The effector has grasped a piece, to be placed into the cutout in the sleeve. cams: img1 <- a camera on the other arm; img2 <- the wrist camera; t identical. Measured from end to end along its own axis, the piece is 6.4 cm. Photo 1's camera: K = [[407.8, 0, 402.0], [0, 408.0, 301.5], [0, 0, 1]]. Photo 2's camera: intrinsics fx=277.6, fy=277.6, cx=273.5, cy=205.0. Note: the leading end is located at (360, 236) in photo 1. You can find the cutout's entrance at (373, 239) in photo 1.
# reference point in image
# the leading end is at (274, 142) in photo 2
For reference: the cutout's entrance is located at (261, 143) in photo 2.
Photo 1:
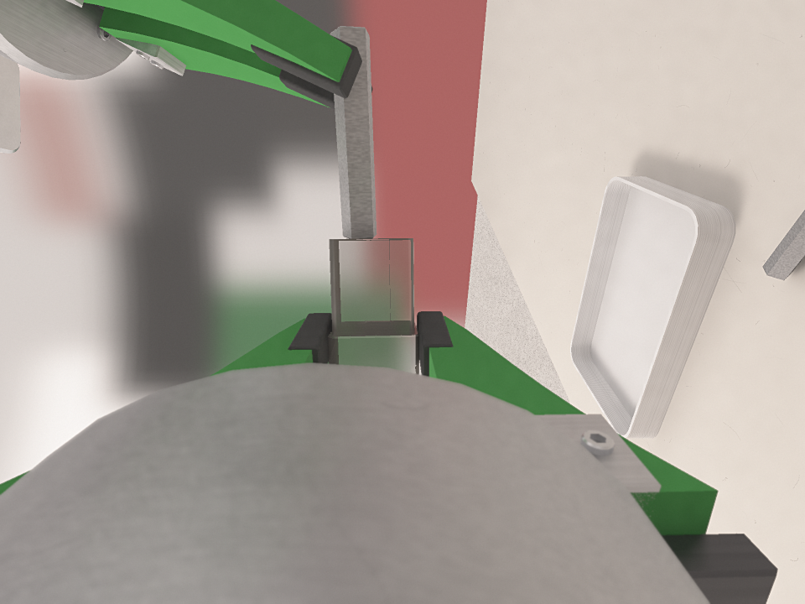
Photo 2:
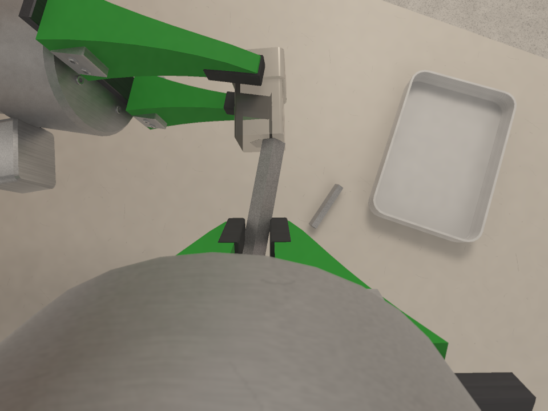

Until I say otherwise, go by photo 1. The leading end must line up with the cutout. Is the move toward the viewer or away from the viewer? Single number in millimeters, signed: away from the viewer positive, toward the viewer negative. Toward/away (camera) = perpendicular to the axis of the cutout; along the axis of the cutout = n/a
-8
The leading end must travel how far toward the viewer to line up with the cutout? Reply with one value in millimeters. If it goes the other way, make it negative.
8
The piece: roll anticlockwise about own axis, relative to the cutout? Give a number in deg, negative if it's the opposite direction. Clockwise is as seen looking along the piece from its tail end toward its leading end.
-6
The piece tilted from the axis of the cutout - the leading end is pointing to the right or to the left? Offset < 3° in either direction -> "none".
none
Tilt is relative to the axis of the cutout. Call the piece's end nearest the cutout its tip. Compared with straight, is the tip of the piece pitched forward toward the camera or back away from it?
The tip is pitched back away from the camera.
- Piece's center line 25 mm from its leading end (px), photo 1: (357, 163)
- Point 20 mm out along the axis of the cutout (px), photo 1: (371, 179)
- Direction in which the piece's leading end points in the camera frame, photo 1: [0.02, 0.95, 0.32]
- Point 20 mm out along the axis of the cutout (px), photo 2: (262, 178)
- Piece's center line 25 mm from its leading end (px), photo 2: (265, 186)
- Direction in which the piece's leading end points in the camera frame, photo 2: [0.17, -0.98, 0.13]
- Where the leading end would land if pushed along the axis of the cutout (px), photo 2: (274, 139)
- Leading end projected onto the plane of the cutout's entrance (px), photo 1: (360, 240)
